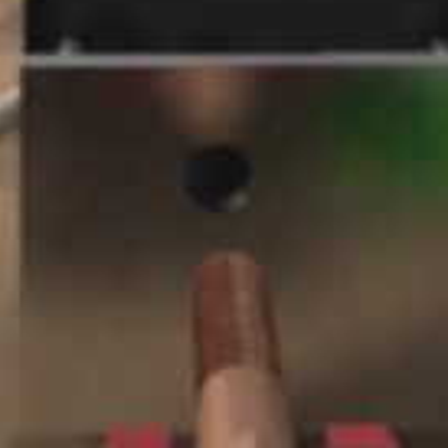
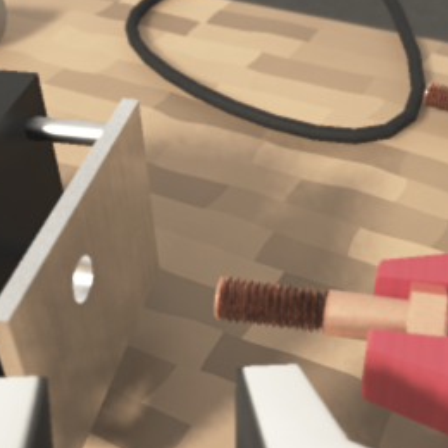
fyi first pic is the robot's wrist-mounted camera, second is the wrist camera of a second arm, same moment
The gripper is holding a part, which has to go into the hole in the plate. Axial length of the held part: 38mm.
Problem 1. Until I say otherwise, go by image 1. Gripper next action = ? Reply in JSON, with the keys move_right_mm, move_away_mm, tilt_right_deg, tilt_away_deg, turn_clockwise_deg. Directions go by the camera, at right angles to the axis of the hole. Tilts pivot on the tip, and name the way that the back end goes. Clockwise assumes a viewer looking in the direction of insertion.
{"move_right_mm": 0.0, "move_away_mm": 0.1, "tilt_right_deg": 0, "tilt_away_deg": 0, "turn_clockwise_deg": 0}
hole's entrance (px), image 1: (219, 178)
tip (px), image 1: (230, 289)
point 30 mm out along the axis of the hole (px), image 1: (232, 318)
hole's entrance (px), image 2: (83, 279)
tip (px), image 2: (219, 297)
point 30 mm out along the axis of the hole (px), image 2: (247, 301)
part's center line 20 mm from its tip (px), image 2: (335, 313)
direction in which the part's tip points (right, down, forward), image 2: [-0.97, -0.13, 0.19]
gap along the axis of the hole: 25.1 mm
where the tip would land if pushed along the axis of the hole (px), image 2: (83, 278)
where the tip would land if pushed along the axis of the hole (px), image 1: (219, 177)
